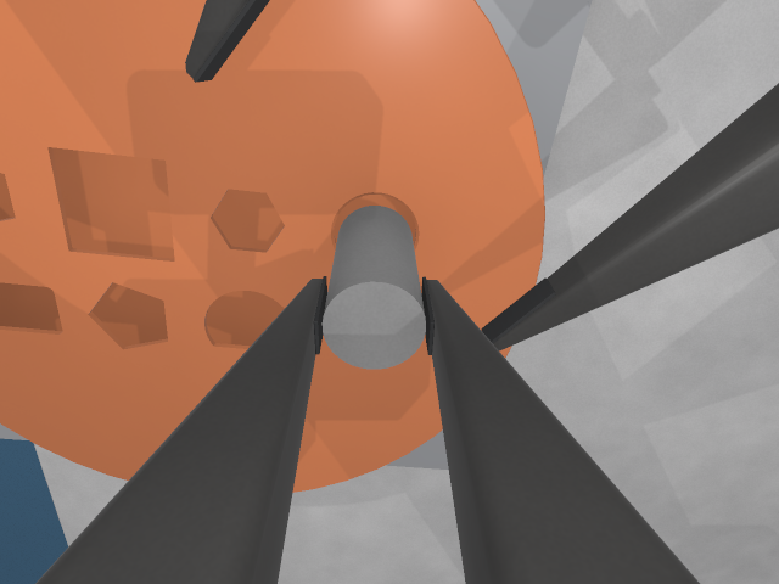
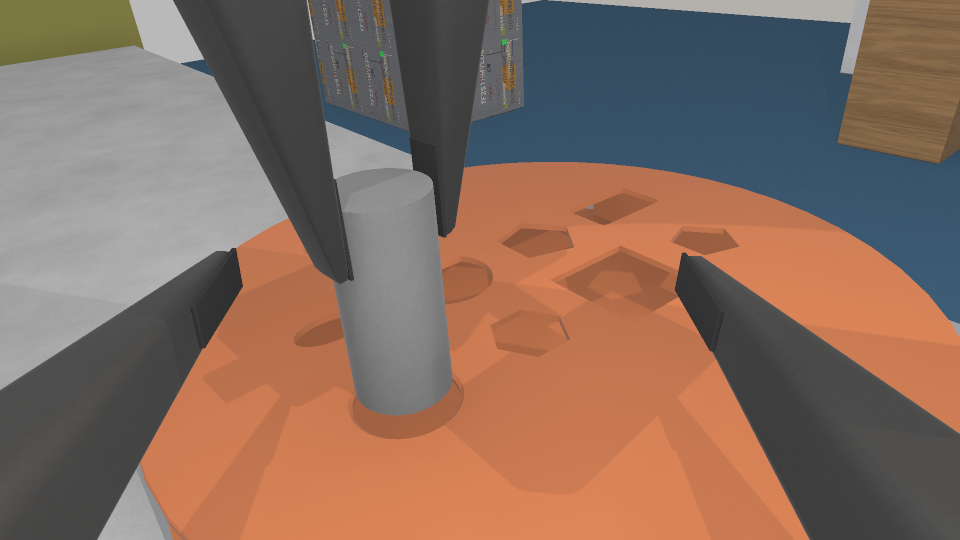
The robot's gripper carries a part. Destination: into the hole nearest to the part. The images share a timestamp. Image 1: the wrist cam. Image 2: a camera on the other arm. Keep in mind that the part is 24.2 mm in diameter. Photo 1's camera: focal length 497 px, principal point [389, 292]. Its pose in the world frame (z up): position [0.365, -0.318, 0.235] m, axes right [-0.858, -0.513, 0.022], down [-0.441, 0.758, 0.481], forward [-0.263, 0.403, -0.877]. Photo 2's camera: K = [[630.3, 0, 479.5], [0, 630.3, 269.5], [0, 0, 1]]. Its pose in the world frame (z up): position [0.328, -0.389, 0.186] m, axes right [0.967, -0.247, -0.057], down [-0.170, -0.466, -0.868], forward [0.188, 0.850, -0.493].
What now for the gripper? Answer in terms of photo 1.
It's lined up and straight, so guide it straight in.
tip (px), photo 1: [375, 241]
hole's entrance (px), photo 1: [375, 235]
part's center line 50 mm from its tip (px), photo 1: [374, 324]
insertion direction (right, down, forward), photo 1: [-0.02, -0.48, 0.88]
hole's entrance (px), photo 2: [406, 397]
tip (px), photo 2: [404, 381]
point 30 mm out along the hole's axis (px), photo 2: [391, 296]
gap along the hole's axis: 5.0 mm
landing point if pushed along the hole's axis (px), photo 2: [406, 397]
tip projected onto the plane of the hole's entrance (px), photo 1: [375, 235]

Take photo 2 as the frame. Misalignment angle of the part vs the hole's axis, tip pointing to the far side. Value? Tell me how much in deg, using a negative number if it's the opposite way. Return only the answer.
0.0
